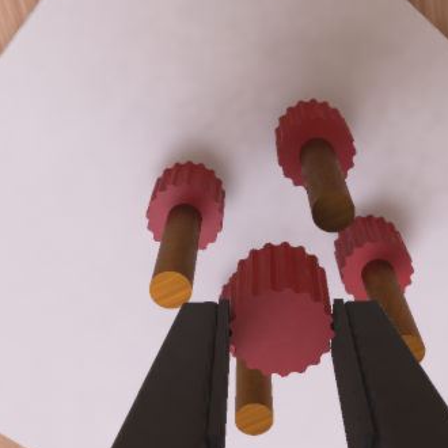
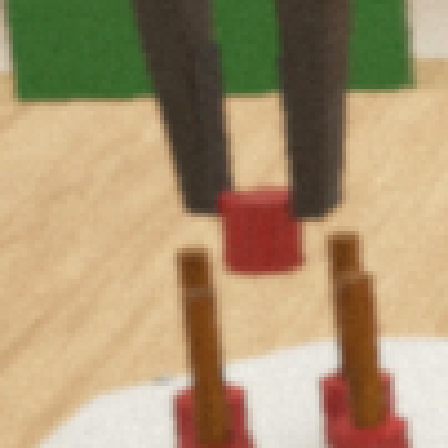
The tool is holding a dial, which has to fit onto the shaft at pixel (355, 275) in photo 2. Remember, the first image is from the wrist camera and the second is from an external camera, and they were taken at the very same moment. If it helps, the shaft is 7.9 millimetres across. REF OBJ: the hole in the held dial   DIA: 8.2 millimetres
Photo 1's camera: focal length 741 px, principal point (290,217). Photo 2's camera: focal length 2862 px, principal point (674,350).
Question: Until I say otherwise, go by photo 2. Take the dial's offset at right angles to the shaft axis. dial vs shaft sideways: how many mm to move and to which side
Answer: 19.2 mm, right
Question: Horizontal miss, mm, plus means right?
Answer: -19.2 mm
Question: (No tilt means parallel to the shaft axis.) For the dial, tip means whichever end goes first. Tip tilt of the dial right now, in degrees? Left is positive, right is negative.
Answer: +2.2°
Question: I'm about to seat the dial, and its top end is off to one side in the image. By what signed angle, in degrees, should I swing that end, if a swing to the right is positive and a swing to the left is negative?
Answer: -2.2°
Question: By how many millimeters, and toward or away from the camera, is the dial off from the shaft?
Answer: 6.5 mm away from the camera.
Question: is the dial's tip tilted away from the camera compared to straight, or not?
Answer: no
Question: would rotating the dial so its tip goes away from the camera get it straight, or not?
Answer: yes
